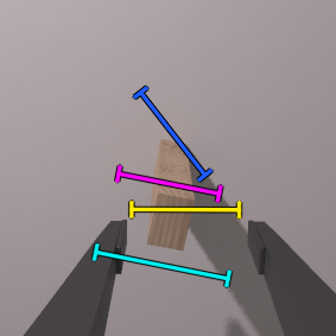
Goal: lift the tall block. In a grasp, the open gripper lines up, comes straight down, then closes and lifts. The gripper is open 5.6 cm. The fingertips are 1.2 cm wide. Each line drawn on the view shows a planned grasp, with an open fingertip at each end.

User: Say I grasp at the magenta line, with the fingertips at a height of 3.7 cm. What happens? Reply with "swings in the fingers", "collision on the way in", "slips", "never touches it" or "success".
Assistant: success
